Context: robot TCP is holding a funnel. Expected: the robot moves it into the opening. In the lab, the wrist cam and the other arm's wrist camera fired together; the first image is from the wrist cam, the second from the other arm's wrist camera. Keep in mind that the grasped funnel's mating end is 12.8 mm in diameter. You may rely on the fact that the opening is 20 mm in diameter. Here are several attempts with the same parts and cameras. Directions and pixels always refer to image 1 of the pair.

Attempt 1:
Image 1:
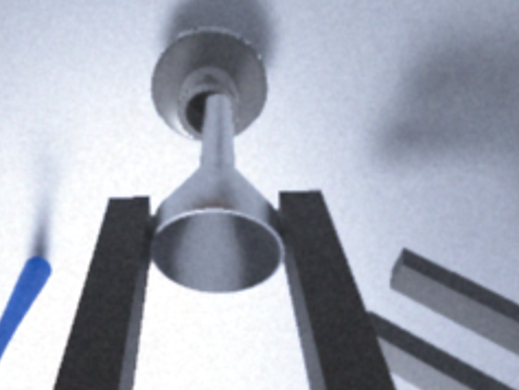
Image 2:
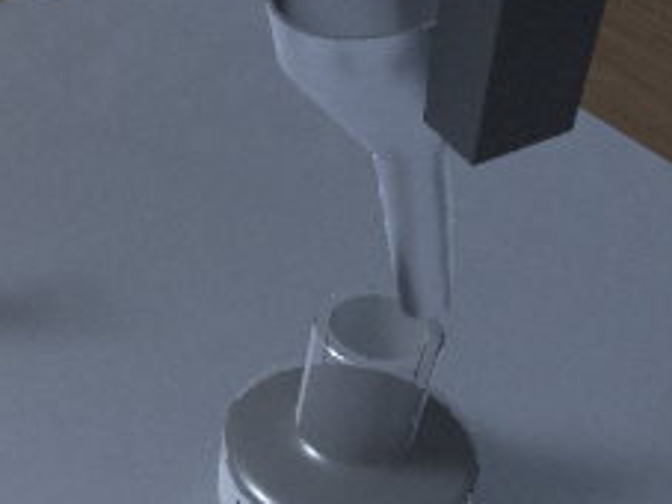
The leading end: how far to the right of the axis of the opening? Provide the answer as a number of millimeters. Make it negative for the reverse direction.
4.0
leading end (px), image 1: x=218, y=104

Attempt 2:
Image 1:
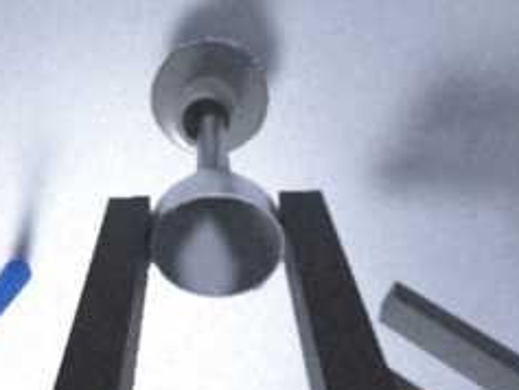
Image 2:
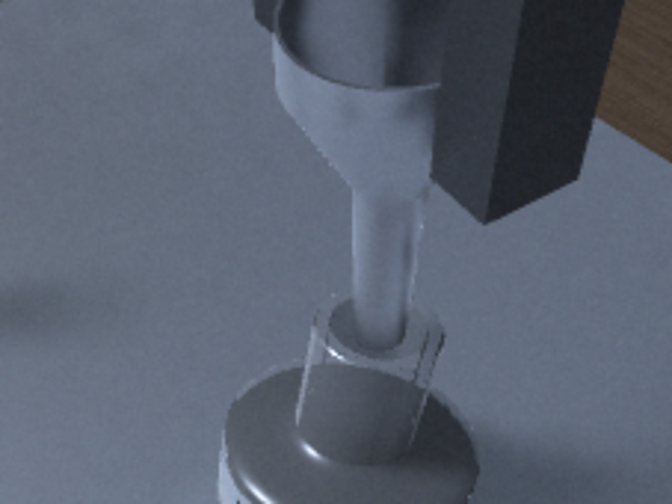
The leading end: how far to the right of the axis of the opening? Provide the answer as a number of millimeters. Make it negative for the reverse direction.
2.6
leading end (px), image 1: x=211, y=126

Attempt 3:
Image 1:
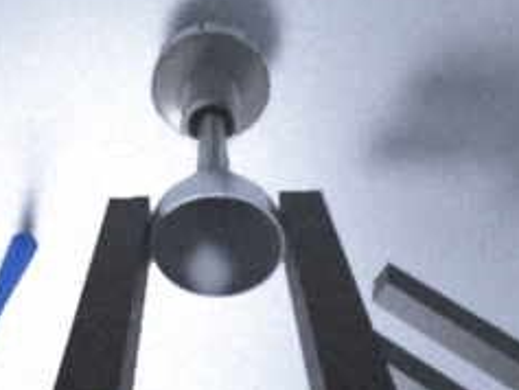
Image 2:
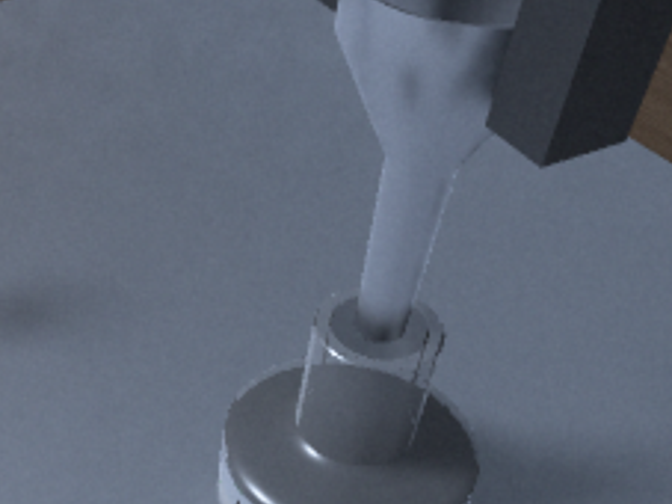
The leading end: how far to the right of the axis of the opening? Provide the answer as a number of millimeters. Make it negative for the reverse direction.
0.0
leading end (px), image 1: x=211, y=126

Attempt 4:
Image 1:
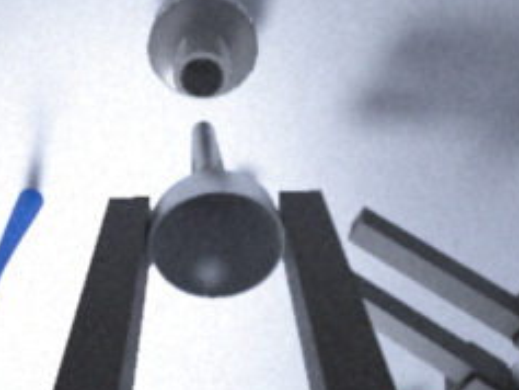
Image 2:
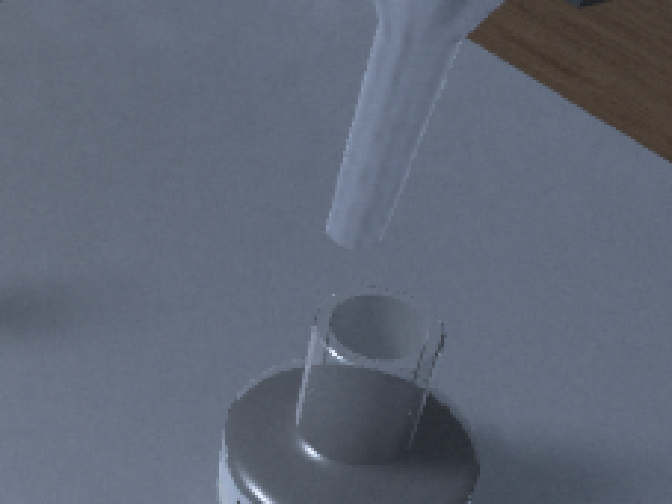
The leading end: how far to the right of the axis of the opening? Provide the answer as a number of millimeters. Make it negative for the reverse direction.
0.8
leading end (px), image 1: x=203, y=131
